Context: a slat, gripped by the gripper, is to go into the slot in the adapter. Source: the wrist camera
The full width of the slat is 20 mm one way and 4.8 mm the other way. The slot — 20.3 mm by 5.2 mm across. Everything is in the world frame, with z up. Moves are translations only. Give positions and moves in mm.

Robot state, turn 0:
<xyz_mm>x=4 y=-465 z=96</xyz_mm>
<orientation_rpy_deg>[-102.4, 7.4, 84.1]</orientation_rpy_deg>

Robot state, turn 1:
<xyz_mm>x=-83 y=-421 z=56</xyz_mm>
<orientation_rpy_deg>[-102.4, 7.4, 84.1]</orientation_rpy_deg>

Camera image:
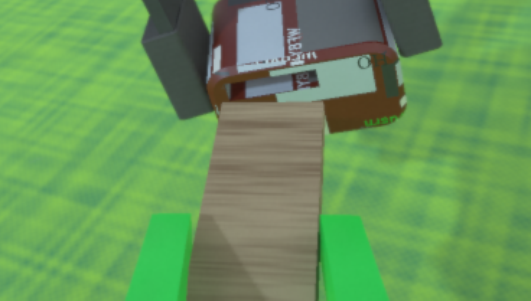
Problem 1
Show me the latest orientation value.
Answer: [-102.4, 7.4, 84.1]
